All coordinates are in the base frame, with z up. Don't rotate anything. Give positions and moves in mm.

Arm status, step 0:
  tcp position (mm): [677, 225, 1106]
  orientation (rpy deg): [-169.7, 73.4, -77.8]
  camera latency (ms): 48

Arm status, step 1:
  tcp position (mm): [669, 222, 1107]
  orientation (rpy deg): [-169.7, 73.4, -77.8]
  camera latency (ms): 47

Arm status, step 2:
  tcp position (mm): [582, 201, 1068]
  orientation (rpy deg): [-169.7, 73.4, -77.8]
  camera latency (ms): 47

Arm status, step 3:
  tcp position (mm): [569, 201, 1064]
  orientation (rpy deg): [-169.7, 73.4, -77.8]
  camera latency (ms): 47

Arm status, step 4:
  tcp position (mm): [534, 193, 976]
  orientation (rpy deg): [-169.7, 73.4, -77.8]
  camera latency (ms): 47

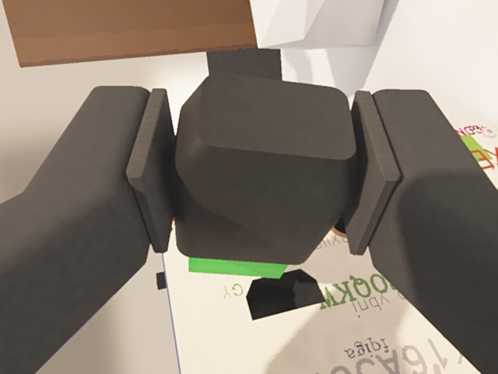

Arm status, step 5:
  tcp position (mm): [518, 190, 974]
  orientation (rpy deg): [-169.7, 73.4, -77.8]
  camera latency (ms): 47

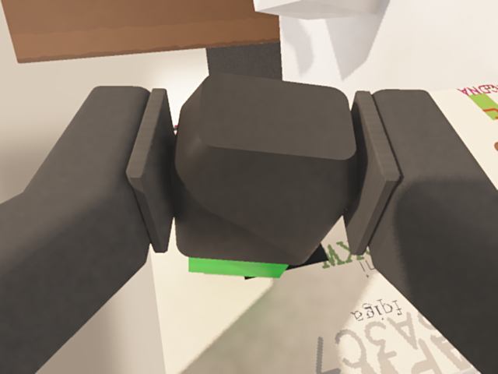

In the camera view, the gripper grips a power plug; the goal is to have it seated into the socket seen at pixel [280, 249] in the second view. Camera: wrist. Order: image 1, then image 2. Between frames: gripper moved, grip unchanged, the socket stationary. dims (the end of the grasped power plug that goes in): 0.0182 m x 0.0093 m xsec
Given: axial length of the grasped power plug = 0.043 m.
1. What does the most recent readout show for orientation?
[-169.7, 73.4, -77.8]
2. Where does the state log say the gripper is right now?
[518, 190, 974]
